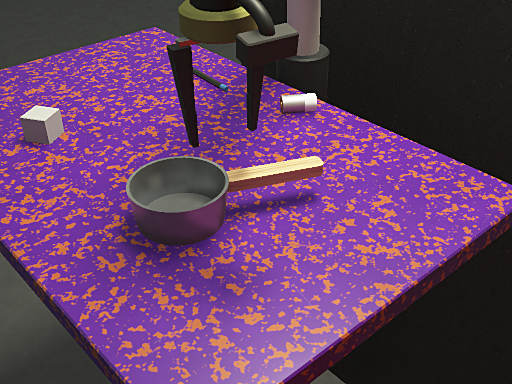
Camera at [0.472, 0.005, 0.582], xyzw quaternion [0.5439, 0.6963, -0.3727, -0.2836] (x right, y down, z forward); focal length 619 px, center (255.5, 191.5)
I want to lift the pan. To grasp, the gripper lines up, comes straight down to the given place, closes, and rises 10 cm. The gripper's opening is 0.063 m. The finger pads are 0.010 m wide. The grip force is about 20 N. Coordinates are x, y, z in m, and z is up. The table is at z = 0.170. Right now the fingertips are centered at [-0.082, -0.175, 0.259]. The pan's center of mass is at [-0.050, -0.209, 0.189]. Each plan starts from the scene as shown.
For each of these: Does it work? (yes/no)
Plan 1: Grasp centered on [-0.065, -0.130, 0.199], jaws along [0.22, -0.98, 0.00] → no
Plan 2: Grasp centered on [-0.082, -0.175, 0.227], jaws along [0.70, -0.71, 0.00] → no
